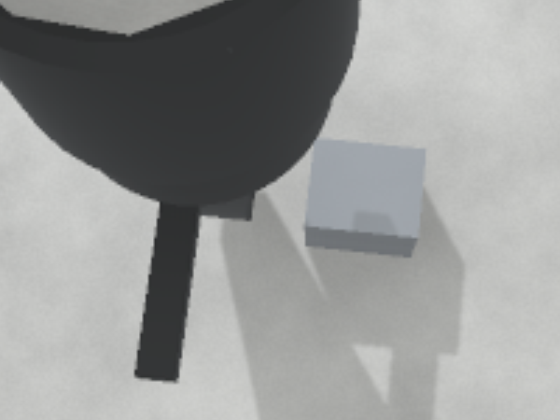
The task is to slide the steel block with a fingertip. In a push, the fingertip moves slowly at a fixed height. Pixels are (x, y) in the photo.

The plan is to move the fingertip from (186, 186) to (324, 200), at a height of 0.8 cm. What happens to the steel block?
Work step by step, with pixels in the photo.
In the photo, it goes mostly right.
The center of mass is at (364, 199). Projected to the push's height, it's at (363, 204).
The push's line passes through the center of mass.
Pushing right, through the center of mass, slides it with almost no turn.
Answer: It slides along with almost no turn.
